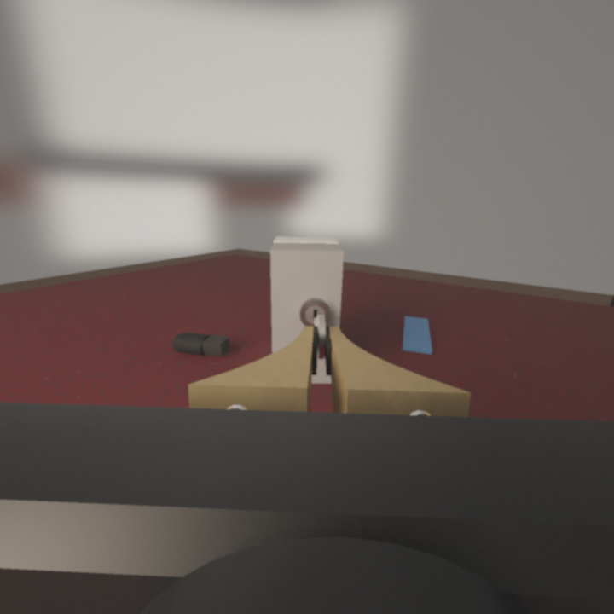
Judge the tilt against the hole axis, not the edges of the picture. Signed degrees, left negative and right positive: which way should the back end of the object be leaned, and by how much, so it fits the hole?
-2°
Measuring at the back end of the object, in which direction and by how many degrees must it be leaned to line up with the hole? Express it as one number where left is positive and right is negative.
+2°
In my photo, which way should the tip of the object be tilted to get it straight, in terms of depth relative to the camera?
Toward the camera
